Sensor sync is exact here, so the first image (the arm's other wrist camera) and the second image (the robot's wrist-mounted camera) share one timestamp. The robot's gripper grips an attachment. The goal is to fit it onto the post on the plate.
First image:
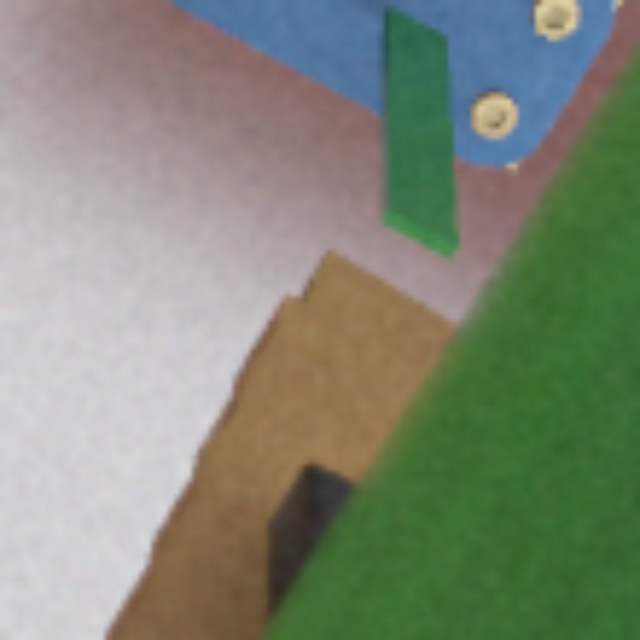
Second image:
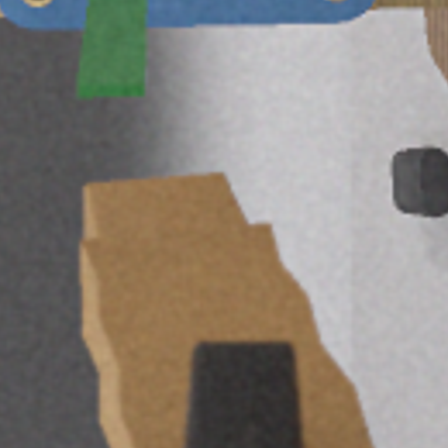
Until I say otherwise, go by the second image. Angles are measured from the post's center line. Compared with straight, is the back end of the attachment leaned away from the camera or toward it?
Toward the camera

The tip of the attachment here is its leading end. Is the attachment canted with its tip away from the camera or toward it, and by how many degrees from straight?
Tip away from the camera, 4°
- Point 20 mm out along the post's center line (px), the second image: [103, 191]
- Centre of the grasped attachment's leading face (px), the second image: [155, 213]
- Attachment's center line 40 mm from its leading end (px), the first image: [263, 598]

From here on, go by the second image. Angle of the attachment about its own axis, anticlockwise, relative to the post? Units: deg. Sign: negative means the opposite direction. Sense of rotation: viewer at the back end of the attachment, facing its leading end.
0
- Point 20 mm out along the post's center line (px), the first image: [422, 345]
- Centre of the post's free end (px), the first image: [419, 235]
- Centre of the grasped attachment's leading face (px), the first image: [377, 322]
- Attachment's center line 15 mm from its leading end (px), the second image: [186, 303]
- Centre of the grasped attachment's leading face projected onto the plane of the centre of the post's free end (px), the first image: [378, 201]
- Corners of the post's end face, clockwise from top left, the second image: [76, 85], [145, 83], [145, 96], [77, 97]
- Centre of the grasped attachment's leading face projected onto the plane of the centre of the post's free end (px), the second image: [156, 98]
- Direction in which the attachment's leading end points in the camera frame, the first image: [0.21, -0.48, 0.85]

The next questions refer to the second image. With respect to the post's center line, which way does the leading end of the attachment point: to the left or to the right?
Left

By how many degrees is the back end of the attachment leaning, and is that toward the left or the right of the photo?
8°, toward the right.

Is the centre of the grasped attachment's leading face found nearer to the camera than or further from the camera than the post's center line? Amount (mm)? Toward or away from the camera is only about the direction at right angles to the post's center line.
Further, 1 mm
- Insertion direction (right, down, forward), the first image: [0.05, -0.50, 0.86]
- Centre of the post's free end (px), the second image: [111, 90]

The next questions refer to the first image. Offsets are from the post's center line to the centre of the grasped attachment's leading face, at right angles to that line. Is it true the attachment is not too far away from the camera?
Yes

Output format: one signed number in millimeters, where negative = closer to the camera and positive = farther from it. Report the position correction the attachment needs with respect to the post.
3
